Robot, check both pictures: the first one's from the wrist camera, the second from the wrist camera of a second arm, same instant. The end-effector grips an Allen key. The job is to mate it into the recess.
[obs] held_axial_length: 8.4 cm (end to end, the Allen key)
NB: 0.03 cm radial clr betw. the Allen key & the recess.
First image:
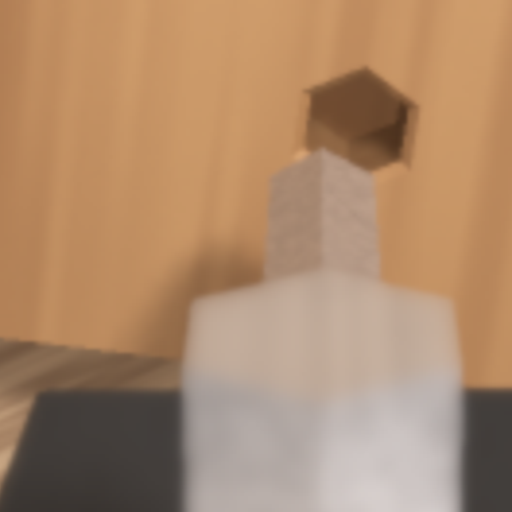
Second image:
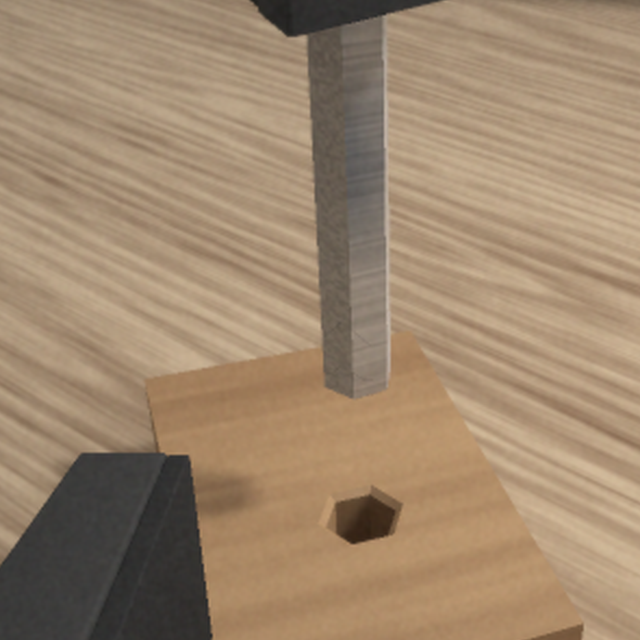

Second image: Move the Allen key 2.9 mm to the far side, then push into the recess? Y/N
No. That move goes the wrong way. Twist the Allen key 8° clockwise, as seen from its tail end. Shift the Allen key 2.9 mm to the near side. Then push it straight in.
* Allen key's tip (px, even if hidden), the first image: (322,201)
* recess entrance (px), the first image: (356,131)
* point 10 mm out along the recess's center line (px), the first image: (358,179)
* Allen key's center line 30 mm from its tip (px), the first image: (322,406)
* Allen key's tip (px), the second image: (358,381)
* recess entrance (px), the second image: (361,514)
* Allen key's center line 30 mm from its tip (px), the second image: (350,130)
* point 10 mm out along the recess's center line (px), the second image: (359,448)
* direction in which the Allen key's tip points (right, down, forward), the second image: [-0.03, 0.84, 0.54]
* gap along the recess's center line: 17.3 mm
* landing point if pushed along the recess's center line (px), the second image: (361,497)
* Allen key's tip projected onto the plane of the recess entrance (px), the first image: (321,116)
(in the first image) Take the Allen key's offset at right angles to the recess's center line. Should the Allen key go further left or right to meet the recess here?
right
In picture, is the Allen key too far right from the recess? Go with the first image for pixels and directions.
No
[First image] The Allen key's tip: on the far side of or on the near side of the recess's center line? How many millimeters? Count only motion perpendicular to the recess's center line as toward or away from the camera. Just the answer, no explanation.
near side, 1.3 mm
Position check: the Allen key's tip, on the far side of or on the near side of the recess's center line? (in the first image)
near side
